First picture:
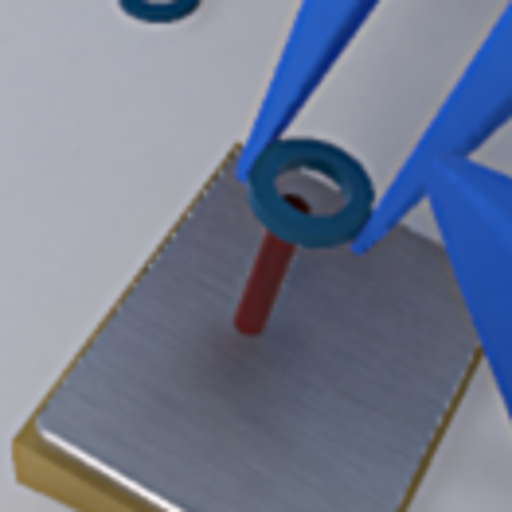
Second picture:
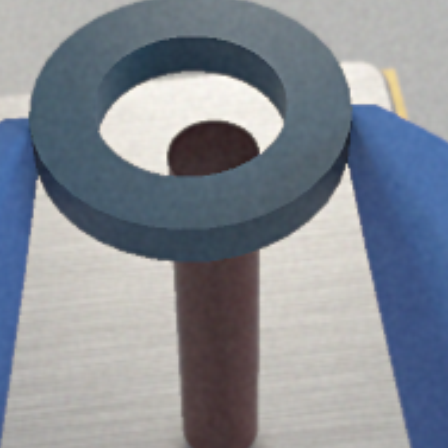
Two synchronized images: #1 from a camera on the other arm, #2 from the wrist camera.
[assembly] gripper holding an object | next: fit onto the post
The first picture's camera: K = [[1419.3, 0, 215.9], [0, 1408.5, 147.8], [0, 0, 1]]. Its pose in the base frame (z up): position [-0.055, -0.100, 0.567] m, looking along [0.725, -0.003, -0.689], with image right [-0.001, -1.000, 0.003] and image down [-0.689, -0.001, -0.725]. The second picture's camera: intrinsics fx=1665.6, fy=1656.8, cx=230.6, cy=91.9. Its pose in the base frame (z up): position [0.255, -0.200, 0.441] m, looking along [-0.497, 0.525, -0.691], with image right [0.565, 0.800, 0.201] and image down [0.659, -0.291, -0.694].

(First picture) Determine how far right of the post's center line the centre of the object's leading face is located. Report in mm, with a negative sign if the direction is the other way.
+2
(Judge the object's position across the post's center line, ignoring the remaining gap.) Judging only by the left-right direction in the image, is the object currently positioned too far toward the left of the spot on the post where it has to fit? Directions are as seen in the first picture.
No
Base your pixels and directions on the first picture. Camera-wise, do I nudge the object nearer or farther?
nearer
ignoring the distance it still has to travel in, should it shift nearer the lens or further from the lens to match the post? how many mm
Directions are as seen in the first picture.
nearer the lens, 1 mm
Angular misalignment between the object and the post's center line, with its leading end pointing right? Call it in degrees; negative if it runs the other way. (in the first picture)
0
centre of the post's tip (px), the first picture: (292,209)
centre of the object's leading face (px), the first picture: (307,198)
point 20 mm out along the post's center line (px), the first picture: (313,155)
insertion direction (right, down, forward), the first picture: [-0.19, 0.64, 0.74]
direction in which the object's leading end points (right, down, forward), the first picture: [-0.19, 0.64, 0.74]
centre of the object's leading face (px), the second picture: (191,139)
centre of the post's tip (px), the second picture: (213,153)
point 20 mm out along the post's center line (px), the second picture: (209,4)
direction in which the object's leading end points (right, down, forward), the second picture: [0.01, 0.69, 0.73]
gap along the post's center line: 4 mm
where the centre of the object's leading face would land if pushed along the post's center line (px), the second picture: (193,168)
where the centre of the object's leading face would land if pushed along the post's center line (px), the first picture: (303,209)
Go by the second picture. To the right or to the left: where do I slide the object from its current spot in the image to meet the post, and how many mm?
To the right, 2 mm
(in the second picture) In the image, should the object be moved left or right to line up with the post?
Right
